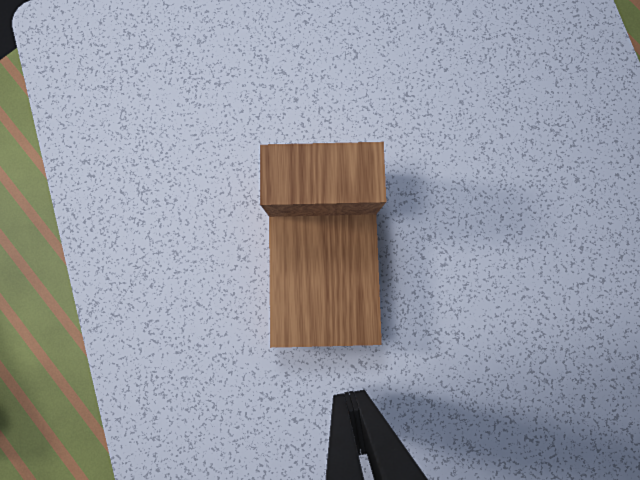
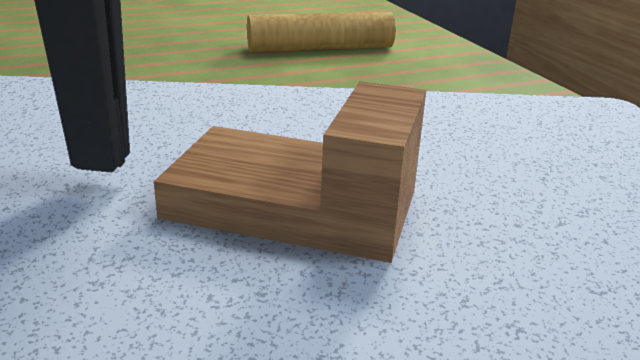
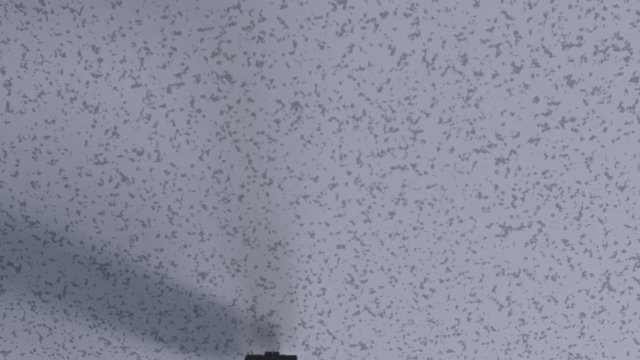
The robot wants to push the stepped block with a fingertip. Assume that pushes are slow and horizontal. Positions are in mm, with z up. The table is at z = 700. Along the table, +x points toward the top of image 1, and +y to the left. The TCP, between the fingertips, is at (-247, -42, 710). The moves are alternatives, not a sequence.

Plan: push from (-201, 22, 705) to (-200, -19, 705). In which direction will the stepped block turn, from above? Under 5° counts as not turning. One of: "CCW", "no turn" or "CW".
CCW

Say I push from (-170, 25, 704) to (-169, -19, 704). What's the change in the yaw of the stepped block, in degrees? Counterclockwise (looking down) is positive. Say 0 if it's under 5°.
0

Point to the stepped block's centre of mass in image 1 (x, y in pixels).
(323, 230)

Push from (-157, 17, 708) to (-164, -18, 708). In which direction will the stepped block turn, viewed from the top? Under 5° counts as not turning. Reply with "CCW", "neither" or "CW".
neither

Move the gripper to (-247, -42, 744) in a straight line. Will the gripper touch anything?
No.

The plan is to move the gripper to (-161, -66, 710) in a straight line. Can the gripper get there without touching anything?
No

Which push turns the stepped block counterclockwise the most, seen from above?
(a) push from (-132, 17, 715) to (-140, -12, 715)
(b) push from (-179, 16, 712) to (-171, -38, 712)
(b)

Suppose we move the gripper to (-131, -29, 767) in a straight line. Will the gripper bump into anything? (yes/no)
no
